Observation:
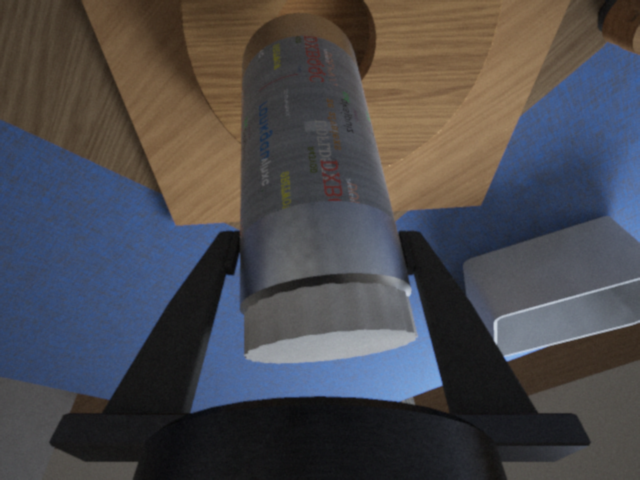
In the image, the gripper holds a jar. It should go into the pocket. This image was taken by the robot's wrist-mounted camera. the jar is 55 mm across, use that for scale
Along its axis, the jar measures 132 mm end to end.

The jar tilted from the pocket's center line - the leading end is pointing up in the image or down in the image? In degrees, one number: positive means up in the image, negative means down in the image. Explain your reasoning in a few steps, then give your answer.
Leading end at (299, 70)
50 mm back along its center line: (308, 147)
If it were straight, that would be at (306, 113)
The difference has a component of 37.1 px down in the image
At about 2.36 px/mm, that's 37.1 / 2.36 = 15.7 mm
Its tail end leans asin(15.7 / 50) = 18° that way, so its leading end points up in the image
So: 18

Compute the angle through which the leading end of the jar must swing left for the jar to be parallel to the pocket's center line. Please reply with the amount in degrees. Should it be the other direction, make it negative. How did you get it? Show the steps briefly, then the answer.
Leading end at (299, 70)
50 mm back along its center line: (308, 147)
If it were straight, that would be at (306, 113)
The difference has a component of 1.0 px right
At about 2.48 px/mm, that's 1.0 / 2.48 = 0.4 mm
Its tail end leans asin(0.4 / 50) = 0° that way
So: 0

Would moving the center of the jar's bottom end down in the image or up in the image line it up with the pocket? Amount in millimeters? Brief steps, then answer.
Leading end at (299, 70), pocket at (325, 47)
Gap along the axis ≈ 29.0 mm
Pushed straight in, it lands at (296, 53)
Its miss has a component of 5.7 px down in the image
Scale that way ≈ 2.03 px/mm
Offset = 5.7 / 2.03 = 2.8 mm
So: Up, 2.8 mm
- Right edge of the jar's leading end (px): (350, 68)
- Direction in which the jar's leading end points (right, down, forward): [-0.10, -0.88, 0.46]
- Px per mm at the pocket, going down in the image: 2.0
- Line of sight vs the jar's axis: 35 degrees
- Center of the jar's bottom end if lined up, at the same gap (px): (331, 63)
